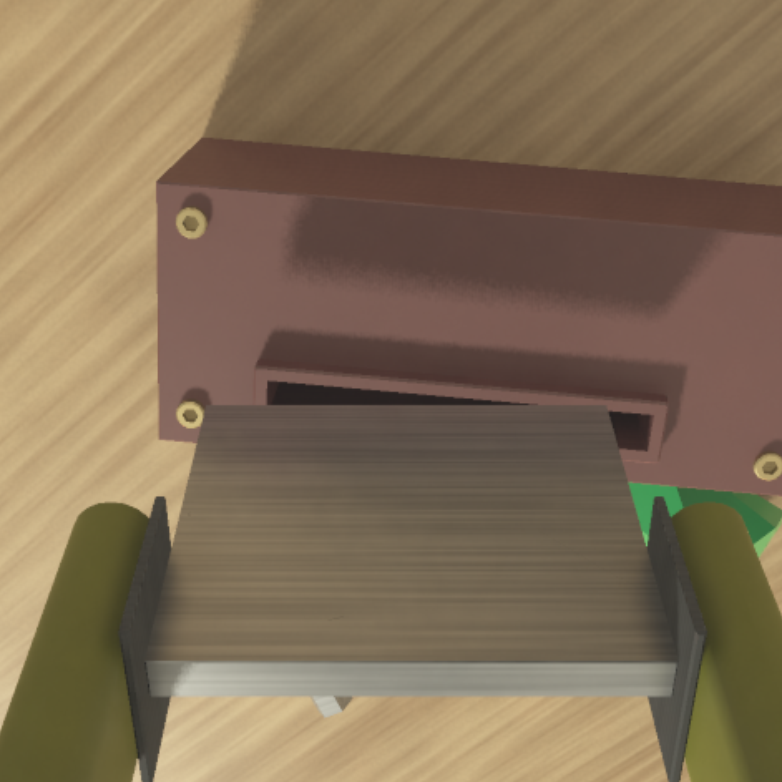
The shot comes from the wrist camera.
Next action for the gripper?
Swing the held slat's rear end 4.0° to the left and 7.9° nearer to the camera, pivoting on its leading end. Turn it 3.8° clockwise, as seen from its rear end. Move the held slat 7.8 mm to the right and 2.2 mm further from the camera. Then push it straight in.

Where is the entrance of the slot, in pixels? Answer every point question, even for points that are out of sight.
(458, 416)

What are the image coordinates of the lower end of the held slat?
(406, 420)

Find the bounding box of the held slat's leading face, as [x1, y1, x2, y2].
[206, 404, 606, 435]

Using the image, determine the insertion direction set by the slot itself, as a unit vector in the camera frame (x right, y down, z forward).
[0.06, -0.42, 0.90]

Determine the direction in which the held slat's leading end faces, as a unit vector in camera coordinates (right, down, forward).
[0.00, -0.55, 0.84]

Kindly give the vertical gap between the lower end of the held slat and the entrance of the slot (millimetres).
8.3 mm

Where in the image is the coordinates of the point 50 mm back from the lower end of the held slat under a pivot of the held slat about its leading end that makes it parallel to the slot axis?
(383, 594)

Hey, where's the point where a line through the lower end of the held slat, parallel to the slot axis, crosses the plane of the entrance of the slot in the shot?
(408, 399)
